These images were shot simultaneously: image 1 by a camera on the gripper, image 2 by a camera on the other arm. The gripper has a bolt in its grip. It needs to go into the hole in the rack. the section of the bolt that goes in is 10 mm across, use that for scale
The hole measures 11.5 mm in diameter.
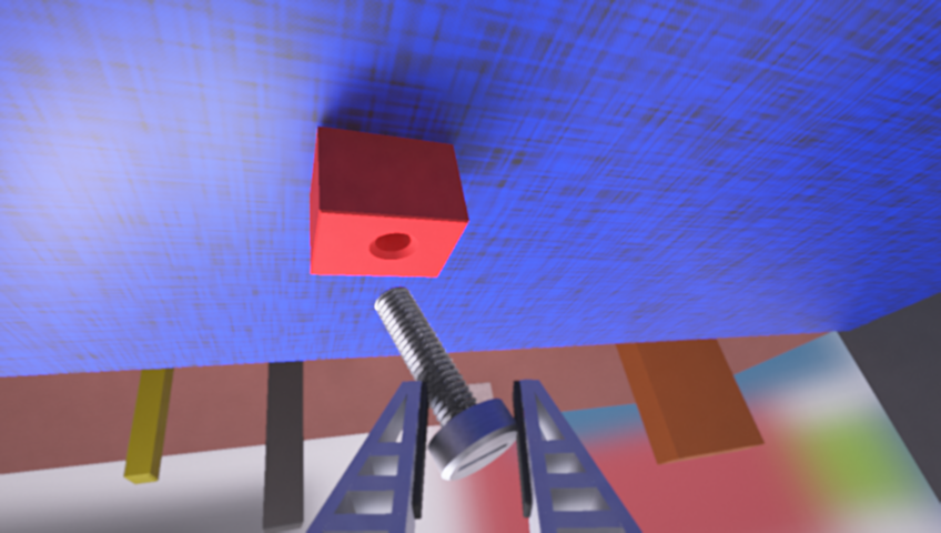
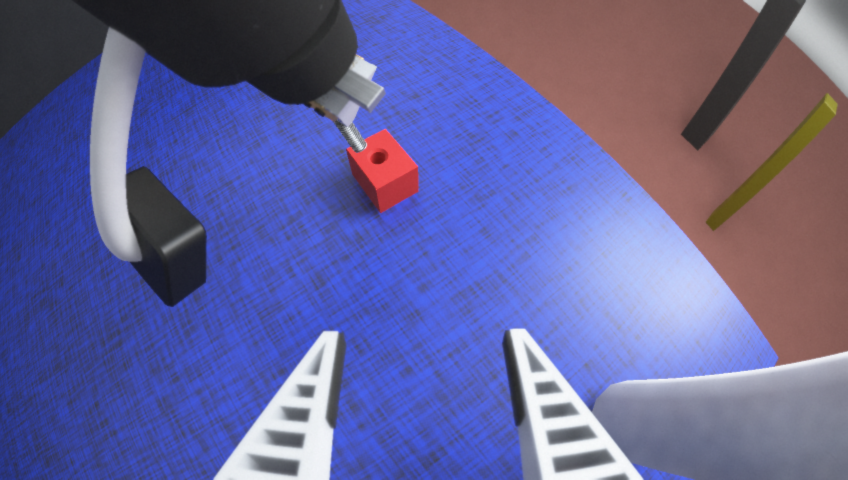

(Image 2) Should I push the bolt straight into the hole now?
No. Swing the bolt's rear end 18.7 degrees right and 11.2 degrees to the near side, pivoting on its tip. Shift the bolt 10.4 mm right and 10.7 mm to the far side. Then slide it straight in.
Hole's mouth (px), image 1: (393, 247)
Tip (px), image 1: (391, 298)
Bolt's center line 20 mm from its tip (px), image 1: (427, 359)
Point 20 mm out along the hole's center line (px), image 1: (400, 304)
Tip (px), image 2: (360, 147)
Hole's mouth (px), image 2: (377, 156)
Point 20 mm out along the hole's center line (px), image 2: (374, 137)
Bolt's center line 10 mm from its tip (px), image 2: (353, 136)
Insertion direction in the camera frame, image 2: [0.00, 0.44, 0.90]
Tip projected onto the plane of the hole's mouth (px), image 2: (365, 170)
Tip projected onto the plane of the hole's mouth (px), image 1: (383, 219)
